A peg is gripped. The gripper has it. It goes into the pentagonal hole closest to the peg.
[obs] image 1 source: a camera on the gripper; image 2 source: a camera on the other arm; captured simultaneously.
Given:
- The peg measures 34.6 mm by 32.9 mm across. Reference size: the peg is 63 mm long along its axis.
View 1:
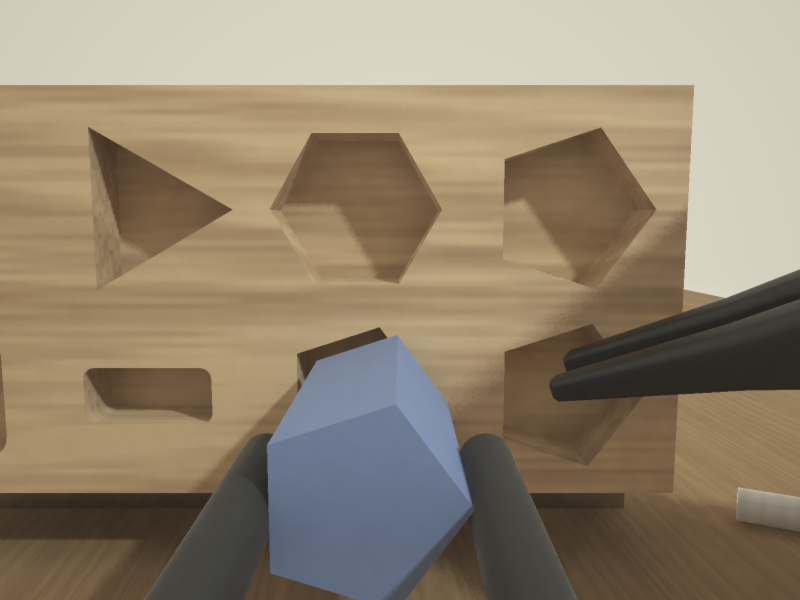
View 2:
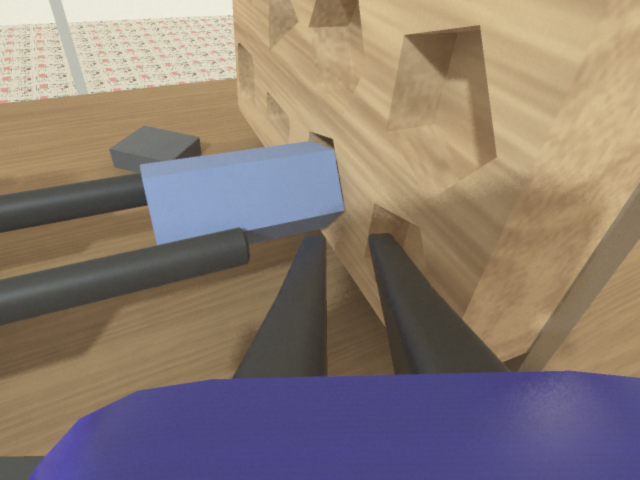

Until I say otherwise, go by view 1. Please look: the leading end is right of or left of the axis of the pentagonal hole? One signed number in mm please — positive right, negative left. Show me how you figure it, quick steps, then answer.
Leading end at (375, 402), pentagonal hole at (357, 396)
Gap along the axis ≈ 1.6 mm
Pushed straight in, it lands at (375, 400)
Its miss has a component of 19.0 px right
Scale that way ≈ 3.91 px/mm
Offset = 19.0 / 3.91 = 4.9 mm
=> 4.9
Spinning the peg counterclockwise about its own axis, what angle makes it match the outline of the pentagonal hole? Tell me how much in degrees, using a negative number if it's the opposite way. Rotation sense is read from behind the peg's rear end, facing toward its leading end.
0
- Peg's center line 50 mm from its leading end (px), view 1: (365, 478)
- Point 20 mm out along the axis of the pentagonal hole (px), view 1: (351, 419)
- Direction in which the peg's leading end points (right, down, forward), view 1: [0.00, -0.12, 0.99]
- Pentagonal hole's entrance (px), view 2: (322, 174)
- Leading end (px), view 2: (323, 183)
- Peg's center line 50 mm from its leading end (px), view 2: (190, 207)
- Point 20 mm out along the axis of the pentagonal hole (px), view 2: (273, 182)
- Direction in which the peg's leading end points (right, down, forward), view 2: [0.92, -0.21, 0.34]
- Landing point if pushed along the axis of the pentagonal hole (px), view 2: (327, 183)
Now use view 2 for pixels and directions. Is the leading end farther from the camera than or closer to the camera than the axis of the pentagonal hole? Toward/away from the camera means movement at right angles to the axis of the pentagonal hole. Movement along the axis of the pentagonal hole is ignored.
Closer
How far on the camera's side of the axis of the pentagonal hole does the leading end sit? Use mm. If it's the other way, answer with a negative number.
3.3
